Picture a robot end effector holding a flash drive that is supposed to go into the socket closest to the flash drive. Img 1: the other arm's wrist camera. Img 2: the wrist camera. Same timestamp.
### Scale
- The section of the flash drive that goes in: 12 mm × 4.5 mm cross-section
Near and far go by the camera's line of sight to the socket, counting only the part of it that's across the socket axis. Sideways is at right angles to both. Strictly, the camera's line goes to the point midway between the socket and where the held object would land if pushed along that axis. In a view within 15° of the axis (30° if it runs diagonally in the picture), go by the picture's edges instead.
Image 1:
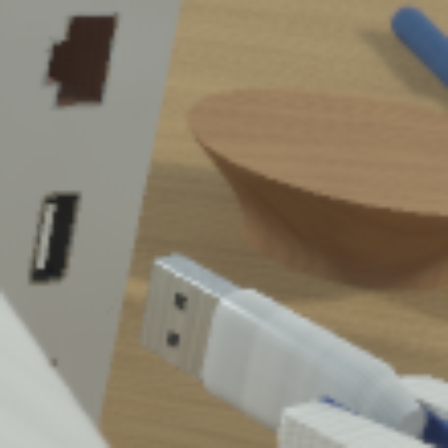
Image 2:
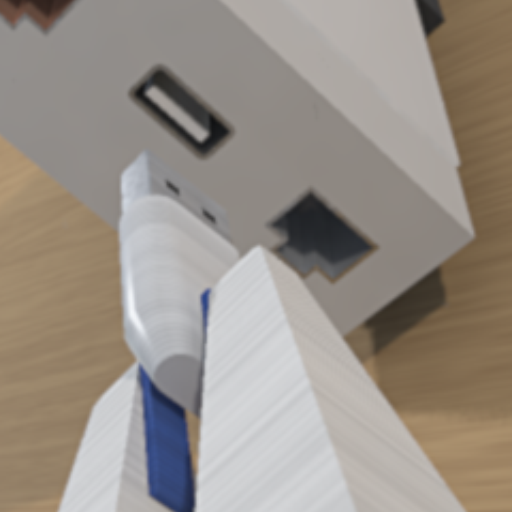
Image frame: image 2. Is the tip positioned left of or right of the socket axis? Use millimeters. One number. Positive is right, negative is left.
-0.3
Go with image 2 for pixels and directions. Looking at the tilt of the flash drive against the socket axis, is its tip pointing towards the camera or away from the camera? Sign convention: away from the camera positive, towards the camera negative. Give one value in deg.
4
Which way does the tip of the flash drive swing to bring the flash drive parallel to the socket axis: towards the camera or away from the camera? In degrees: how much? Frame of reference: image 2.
Towards, 4 degrees
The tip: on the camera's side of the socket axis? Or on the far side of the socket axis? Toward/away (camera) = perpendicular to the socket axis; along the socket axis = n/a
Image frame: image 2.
Camera's side
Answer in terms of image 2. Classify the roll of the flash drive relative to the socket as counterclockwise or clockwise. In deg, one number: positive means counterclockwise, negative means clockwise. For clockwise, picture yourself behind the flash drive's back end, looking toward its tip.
2
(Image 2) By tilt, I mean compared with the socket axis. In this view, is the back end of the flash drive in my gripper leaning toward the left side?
No
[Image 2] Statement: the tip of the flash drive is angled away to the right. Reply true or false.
false
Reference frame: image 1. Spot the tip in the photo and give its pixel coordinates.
(157,298)
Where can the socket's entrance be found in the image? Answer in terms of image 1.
(54,238)
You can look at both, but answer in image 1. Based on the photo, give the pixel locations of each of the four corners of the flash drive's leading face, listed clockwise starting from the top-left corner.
(152,258), (179,252), (163,337), (136,343)
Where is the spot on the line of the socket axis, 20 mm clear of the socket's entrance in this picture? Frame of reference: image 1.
(144,299)
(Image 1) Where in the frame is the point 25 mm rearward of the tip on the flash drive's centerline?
(309,387)
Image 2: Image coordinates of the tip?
(173,193)
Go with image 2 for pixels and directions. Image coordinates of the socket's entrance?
(182,112)
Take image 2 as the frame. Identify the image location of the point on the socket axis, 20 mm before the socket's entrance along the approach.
(176,193)
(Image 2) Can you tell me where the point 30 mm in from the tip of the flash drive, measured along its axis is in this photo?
(192,335)
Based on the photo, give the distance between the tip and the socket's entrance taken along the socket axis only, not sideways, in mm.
21.8 mm
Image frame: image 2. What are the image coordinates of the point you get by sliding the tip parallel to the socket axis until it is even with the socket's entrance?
(179,105)
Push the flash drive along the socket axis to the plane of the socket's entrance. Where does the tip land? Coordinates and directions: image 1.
(58,231)
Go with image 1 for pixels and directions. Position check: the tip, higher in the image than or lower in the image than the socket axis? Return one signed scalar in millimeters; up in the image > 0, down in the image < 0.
1.1
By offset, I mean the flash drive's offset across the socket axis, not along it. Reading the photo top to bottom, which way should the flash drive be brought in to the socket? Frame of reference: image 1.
Toward the bottom
